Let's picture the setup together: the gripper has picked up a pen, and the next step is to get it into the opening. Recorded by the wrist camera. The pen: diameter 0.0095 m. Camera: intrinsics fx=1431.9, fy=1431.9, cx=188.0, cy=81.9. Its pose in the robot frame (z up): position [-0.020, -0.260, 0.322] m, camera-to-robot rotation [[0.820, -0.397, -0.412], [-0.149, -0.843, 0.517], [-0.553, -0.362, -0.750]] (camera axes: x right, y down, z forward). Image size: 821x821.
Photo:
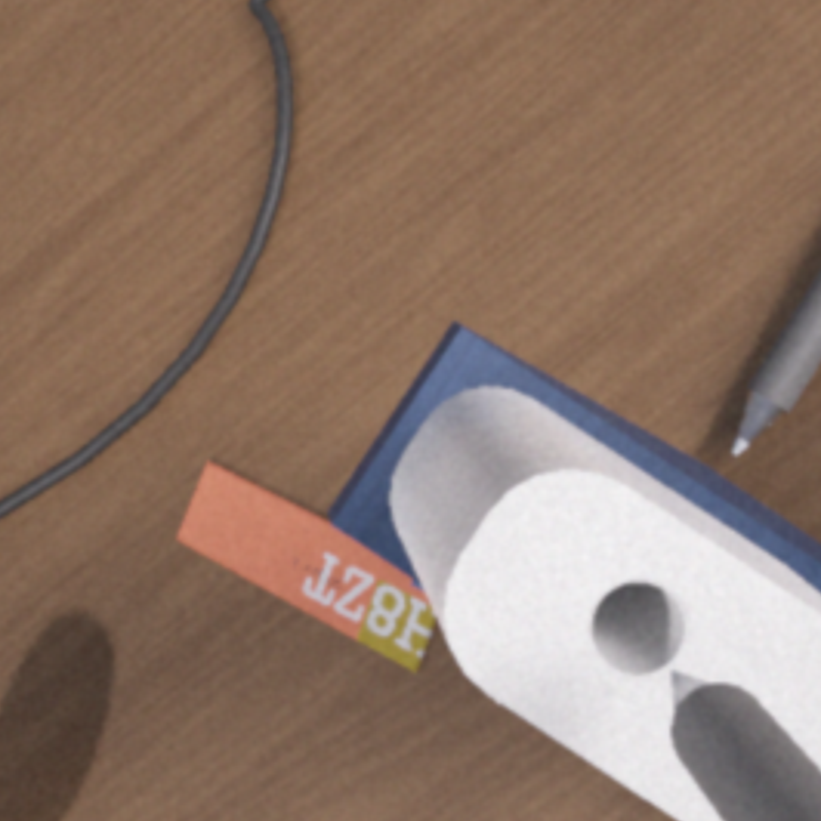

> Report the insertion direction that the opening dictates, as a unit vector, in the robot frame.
[-0.41, 0.52, -0.75]

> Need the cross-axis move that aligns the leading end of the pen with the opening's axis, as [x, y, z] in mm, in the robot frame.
[0.1, 0.2, 0.1]

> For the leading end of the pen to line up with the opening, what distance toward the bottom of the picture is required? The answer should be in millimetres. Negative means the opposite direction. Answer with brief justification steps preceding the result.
Leading end at (673, 674), opening at (639, 630)
Gap along the axis ≈ 11.2 mm
Pushed straight in, it lands at (640, 632)
Its miss has a component of 2.3 px toward the bottom of the picture
Scale that way ≈ 9.0 px/mm
Offset = 2.3 / 9.0 = 0.3 mm
Answer: -0.3

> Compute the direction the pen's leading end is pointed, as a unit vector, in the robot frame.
[-0.41, 0.52, -0.75]

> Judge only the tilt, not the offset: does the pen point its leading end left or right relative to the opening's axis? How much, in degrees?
0 degrees
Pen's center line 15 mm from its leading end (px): (727, 741)
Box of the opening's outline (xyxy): [592, 583, 686, 677]
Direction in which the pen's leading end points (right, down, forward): [0.01, 0.00, 1.00]
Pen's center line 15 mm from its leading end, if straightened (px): (728, 741)
